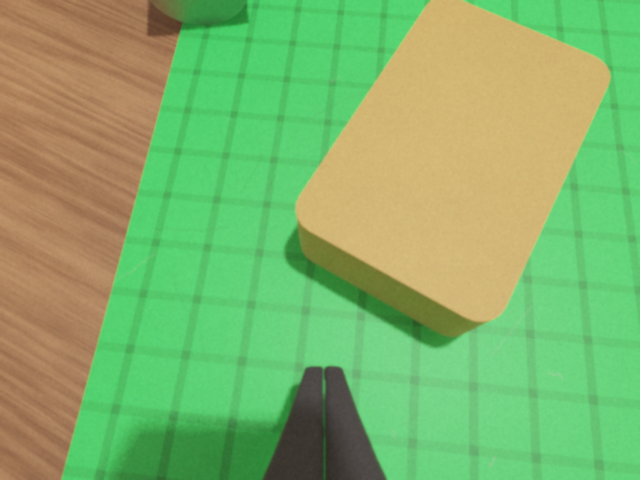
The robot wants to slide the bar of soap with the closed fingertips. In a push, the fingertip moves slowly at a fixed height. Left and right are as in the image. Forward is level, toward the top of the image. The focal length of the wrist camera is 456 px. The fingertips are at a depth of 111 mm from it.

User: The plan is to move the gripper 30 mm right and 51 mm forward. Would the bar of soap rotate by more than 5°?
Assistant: No

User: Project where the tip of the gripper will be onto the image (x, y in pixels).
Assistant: (432, 188)

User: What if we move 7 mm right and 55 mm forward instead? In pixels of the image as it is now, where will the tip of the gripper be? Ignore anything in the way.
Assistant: (346, 174)
